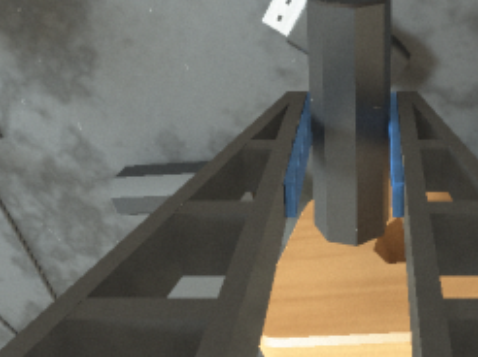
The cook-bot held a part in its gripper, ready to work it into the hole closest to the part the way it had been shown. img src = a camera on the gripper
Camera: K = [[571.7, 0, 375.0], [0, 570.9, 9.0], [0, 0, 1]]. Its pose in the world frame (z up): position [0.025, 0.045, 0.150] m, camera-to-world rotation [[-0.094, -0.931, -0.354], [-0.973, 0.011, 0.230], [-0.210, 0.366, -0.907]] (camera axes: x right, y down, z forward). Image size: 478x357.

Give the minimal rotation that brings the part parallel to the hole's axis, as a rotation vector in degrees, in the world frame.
[1, -5, 17]

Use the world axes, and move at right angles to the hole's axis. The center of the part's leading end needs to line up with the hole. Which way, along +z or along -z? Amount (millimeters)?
-z, 8 mm

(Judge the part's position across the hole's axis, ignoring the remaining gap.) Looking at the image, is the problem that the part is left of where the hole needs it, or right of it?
It's left of it.

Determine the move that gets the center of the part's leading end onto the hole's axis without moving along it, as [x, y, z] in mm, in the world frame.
[1.8, -7.9, -8.0]

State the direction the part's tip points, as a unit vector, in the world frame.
[-0.99, 0.08, 0.09]

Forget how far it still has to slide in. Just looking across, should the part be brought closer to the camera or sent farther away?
farther away

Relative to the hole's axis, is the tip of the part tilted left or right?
Left
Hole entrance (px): (407, 237)
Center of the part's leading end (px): (352, 223)
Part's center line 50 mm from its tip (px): (349, 14)
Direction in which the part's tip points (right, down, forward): [0.00, 0.96, 0.29]
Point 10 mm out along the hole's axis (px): (395, 204)
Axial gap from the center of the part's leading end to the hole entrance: 13 mm
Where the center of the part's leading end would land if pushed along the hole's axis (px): (369, 265)
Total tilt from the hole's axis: 18°
